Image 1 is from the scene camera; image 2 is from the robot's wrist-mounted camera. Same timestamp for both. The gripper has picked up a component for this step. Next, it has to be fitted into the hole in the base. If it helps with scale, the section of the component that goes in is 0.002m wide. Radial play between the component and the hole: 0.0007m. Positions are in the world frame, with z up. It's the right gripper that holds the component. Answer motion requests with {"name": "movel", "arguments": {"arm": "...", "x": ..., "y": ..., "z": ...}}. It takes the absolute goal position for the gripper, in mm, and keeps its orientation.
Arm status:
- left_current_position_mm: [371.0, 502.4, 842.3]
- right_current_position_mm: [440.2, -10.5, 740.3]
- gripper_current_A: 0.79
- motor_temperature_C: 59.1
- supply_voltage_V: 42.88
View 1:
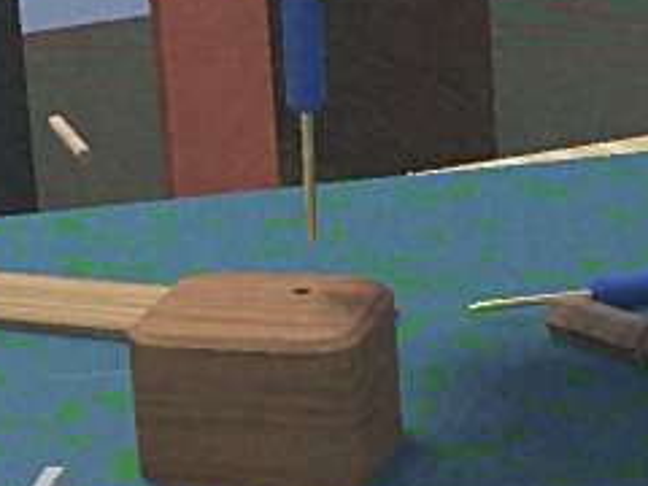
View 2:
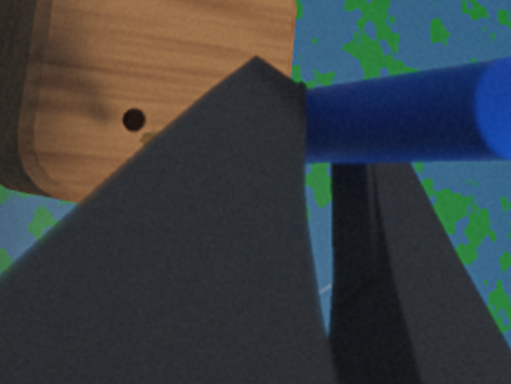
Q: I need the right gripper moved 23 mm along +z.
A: {"name": "movel", "arguments": {"arm": "right", "x": 440.2, "y": -10.5, "z": 763.3}}
